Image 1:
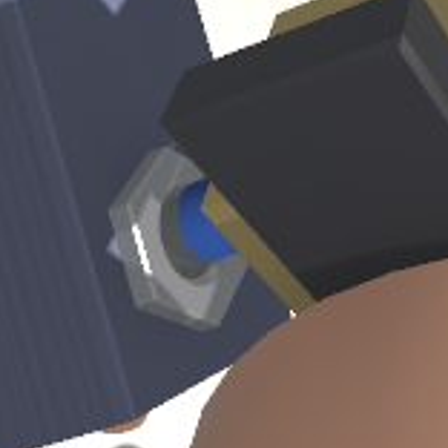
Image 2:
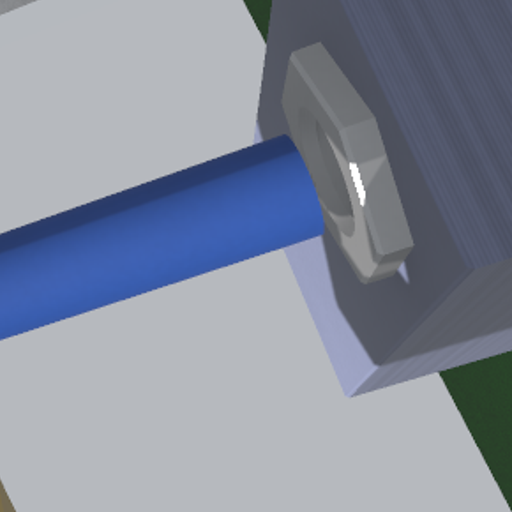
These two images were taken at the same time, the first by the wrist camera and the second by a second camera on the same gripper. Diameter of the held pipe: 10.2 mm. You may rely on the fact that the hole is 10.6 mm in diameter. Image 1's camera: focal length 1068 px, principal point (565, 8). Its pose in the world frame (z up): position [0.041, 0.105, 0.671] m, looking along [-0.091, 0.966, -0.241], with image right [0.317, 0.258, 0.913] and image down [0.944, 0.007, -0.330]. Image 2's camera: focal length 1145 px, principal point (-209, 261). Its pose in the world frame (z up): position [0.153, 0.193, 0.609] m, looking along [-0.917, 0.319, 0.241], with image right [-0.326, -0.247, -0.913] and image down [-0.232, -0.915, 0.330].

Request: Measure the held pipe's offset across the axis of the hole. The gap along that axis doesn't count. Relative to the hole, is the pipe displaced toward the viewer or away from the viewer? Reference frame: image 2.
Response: Away from the viewer
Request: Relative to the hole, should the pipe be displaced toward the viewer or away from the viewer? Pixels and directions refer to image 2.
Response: Toward the viewer
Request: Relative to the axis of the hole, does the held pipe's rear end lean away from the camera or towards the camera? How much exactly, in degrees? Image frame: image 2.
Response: 0 degrees
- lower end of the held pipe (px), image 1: (204, 221)
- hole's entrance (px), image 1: (194, 234)
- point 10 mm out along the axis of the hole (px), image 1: (261, 211)
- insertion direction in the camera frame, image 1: [-0.91, 0.33, 0.24]
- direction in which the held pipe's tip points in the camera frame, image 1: [-0.91, 0.33, 0.24]
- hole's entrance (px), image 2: (325, 171)
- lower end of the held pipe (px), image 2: (302, 184)
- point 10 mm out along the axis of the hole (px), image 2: (218, 208)
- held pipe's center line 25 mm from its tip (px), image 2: (47, 271)
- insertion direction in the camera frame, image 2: [0.91, -0.33, -0.24]
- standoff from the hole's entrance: 2.1 mm
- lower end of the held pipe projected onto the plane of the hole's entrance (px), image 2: (324, 177)
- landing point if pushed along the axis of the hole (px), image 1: (191, 225)
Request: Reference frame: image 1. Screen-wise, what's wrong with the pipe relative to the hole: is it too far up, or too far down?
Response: It's too far up on the screen.
